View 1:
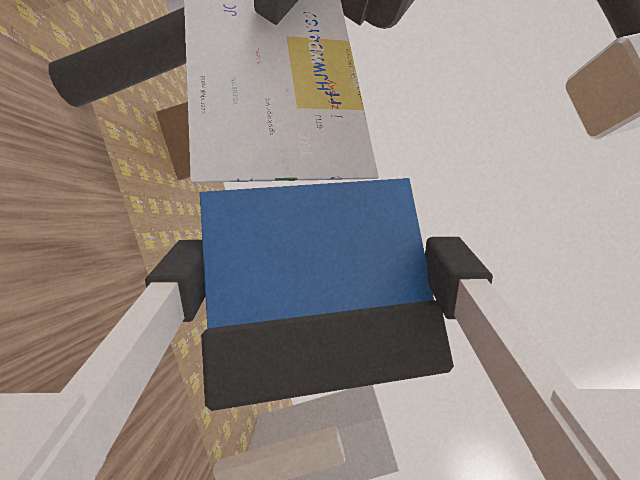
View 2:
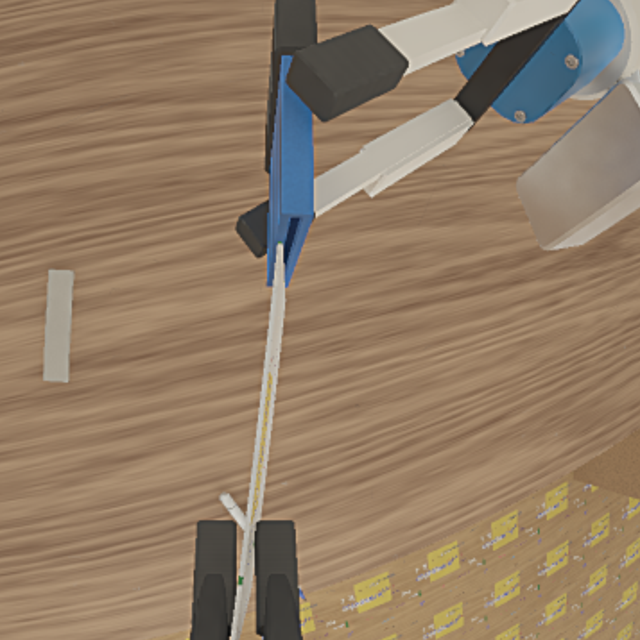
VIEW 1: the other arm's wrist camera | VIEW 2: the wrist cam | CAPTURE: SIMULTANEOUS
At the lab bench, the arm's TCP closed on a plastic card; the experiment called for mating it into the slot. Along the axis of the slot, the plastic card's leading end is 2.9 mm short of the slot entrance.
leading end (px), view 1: x=290, y=180
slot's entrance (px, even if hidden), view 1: x=308, y=188
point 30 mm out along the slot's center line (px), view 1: x=296, y=97
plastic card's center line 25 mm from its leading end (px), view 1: x=281, y=107
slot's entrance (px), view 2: x=284, y=259
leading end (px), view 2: x=282, y=276
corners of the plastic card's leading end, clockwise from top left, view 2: x=278, y=242, x=282, y=243, x=285, y=298, x=282, y=298
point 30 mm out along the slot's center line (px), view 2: x=281, y=389
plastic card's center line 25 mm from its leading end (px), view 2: x=271, y=380
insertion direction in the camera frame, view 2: [0.04, -0.98, 0.20]
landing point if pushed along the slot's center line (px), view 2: x=282, y=264
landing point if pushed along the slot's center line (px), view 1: x=291, y=190

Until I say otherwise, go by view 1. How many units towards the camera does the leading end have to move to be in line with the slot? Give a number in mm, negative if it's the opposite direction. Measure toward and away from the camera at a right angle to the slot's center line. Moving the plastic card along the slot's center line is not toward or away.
-1

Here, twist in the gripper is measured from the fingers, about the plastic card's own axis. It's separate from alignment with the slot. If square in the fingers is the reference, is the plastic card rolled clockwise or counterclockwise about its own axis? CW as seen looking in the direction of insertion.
counterclockwise

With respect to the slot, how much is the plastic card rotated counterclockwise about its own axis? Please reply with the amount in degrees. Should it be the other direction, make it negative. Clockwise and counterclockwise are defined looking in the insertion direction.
5.1

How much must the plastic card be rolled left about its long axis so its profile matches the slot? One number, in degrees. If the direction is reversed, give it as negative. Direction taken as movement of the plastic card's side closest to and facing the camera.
5.1

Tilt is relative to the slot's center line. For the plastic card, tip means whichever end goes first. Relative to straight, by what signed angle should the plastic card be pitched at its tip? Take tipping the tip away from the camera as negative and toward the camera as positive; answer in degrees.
-4.5°

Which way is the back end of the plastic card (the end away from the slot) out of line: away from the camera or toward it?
Away from the camera

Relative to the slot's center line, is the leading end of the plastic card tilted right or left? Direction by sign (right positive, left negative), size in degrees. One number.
0.6

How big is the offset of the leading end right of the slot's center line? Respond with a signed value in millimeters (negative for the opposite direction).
-5
